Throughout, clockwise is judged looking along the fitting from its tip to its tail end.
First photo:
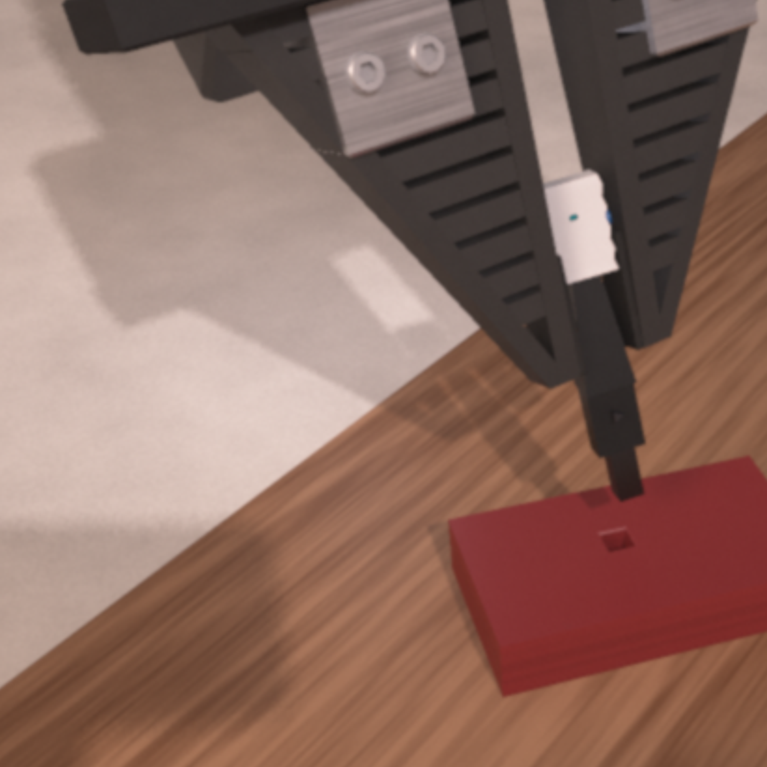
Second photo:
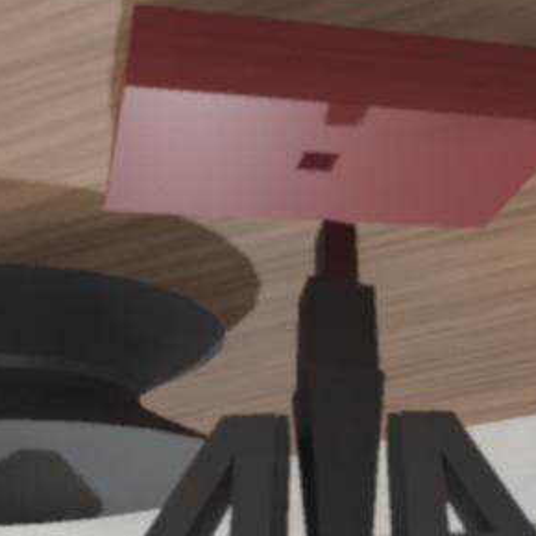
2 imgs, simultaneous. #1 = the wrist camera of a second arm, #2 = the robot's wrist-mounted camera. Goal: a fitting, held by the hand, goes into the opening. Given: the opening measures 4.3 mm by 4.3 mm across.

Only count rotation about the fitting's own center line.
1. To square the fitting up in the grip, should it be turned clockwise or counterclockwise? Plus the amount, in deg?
16 degrees clockwise

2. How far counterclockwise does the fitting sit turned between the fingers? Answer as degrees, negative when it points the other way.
16

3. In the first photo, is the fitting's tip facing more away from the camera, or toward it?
Away
